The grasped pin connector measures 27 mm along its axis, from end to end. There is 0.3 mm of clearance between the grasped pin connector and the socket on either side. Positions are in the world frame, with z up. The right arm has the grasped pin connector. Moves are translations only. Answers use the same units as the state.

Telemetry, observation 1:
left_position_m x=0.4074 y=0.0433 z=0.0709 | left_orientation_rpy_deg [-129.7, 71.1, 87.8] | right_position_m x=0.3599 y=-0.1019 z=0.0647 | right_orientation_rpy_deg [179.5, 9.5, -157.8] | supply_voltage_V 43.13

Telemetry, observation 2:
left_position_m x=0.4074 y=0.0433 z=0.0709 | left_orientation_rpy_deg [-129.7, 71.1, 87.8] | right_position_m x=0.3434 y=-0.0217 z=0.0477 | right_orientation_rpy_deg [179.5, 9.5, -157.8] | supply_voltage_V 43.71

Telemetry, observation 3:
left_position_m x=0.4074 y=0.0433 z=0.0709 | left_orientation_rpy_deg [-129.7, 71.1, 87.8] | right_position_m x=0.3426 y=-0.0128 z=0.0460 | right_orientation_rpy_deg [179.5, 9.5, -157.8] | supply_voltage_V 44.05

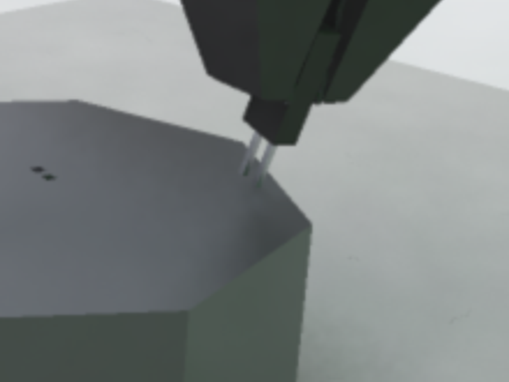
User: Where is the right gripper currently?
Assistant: x=0.3426 y=-0.0128 z=0.0460
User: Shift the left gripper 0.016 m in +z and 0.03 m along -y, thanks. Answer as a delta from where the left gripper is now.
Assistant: x=0.0000 y=-0.0300 z=0.0160
